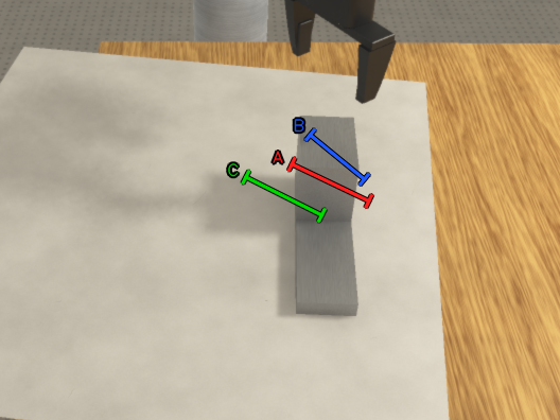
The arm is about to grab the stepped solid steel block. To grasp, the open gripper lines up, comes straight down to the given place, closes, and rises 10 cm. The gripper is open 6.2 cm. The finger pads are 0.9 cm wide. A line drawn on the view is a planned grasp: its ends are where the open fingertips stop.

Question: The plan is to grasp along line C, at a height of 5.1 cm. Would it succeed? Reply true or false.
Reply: false
